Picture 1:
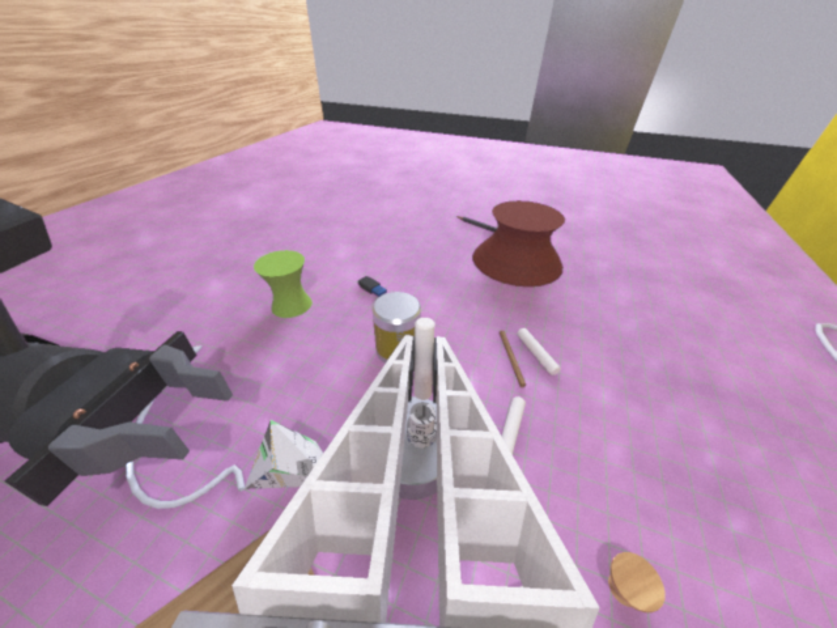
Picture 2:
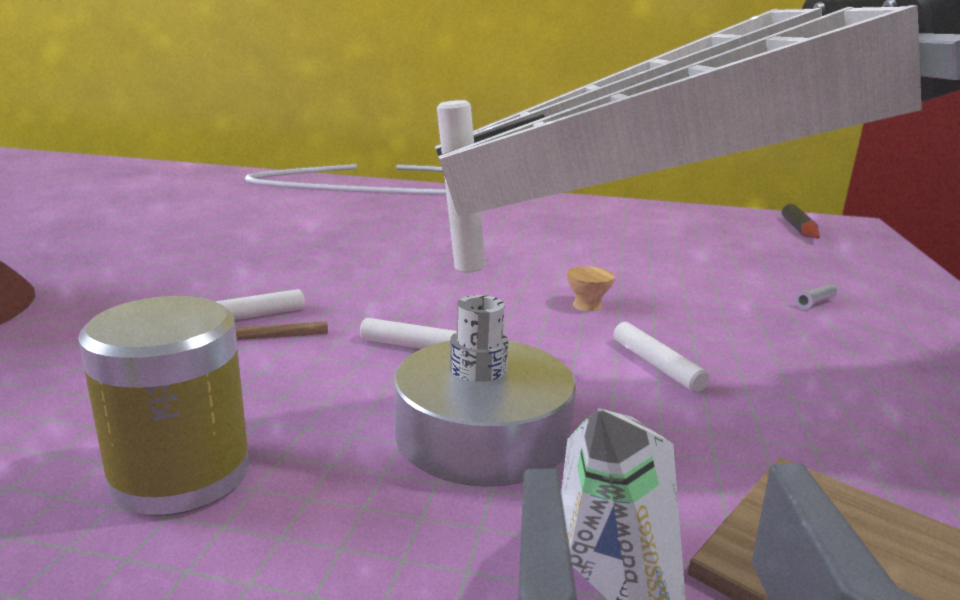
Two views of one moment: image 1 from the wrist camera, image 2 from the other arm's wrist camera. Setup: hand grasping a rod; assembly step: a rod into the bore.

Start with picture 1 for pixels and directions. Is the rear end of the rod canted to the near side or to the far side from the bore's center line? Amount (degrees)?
Far side, 7 deg
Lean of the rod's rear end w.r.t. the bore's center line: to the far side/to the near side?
Far side
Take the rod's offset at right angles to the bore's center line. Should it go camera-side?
Yes.
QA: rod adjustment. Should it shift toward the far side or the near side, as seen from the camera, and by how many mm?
Near side, 3.9 mm
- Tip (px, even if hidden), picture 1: (422, 394)
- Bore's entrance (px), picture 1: (422, 412)
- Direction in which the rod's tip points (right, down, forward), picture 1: [-0.01, 0.84, 0.55]
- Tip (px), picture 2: (470, 268)
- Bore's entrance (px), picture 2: (480, 303)
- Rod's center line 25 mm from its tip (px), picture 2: (462, 191)
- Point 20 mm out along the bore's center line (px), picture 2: (483, 245)
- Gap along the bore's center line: 12.4 mm
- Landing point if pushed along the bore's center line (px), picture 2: (469, 304)
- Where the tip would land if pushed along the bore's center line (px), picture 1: (422, 407)
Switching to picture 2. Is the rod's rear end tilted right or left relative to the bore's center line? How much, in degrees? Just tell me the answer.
Left, 7 deg
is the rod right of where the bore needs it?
no
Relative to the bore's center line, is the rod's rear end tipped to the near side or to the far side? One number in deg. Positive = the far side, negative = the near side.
-2
